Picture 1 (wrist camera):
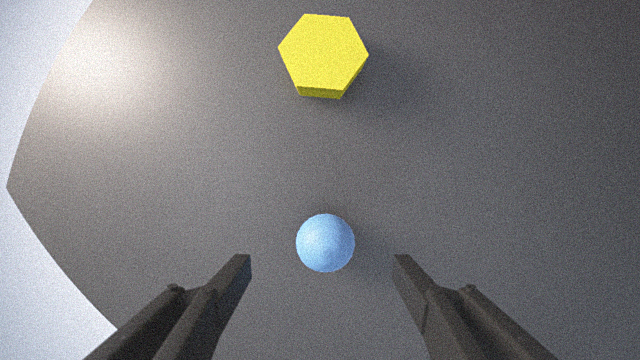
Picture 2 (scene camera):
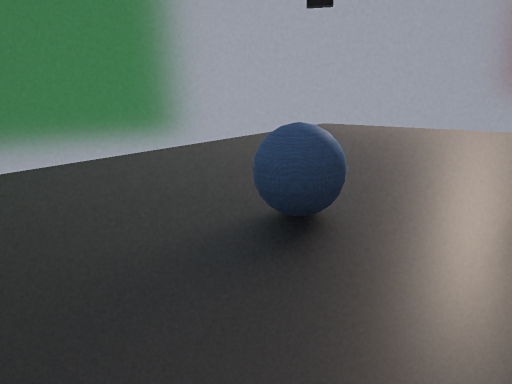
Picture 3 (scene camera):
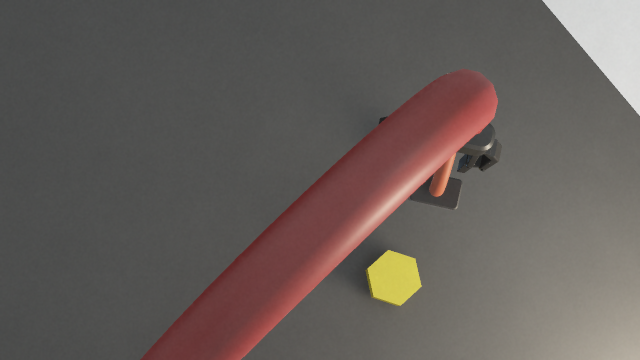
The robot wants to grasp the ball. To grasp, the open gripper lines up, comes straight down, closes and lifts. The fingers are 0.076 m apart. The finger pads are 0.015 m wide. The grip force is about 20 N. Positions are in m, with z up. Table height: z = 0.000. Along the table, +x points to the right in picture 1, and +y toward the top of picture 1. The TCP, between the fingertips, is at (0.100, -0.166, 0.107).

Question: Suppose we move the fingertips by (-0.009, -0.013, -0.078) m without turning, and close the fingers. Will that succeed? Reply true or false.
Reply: true
